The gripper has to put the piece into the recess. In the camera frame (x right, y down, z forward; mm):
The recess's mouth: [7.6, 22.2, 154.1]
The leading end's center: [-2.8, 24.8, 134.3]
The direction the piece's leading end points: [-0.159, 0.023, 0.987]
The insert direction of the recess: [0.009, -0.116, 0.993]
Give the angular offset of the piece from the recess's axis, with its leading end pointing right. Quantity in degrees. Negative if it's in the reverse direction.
-10
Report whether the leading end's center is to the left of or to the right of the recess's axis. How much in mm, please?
Left, 10.3 mm
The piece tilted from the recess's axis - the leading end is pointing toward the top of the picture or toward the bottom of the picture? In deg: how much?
Down, 8 deg
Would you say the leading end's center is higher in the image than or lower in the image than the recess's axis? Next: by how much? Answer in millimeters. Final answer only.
Lower, 0.4 mm
